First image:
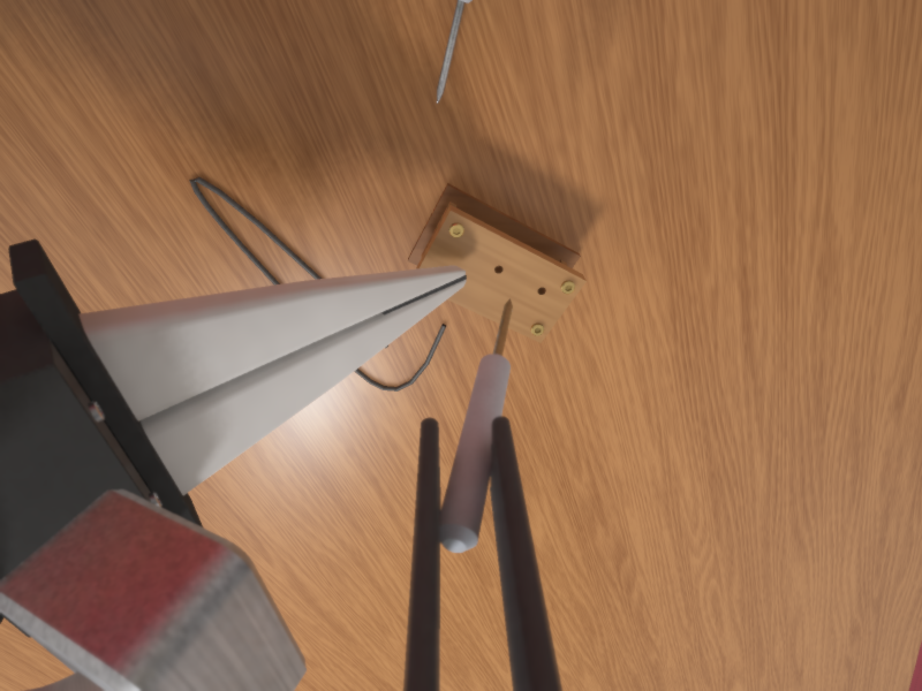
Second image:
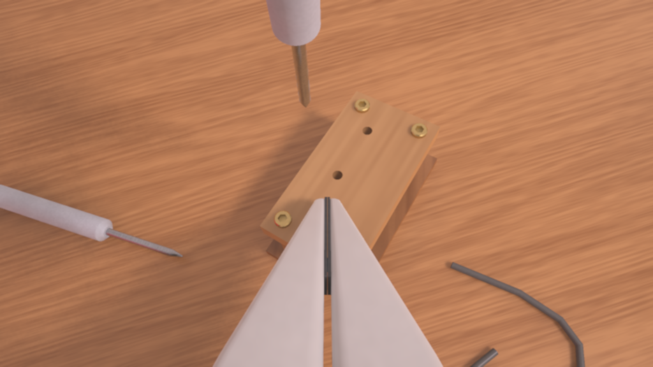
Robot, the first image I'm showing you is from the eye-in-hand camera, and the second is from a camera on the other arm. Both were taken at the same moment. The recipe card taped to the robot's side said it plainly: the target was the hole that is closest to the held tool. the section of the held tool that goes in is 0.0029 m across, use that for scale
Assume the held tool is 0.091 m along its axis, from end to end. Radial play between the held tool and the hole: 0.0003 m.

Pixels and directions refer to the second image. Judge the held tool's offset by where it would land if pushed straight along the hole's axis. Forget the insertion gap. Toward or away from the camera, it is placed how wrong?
Too far away from the camera
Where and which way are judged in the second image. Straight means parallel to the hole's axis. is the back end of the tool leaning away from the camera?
no
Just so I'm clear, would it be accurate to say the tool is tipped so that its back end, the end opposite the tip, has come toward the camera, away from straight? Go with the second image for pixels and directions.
Yes
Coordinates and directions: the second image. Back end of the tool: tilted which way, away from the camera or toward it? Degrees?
Toward the camera, 14°
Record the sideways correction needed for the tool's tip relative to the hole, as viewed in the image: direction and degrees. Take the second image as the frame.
Right, 2°
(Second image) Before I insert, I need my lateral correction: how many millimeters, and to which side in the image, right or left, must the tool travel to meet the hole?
6.2 mm, right
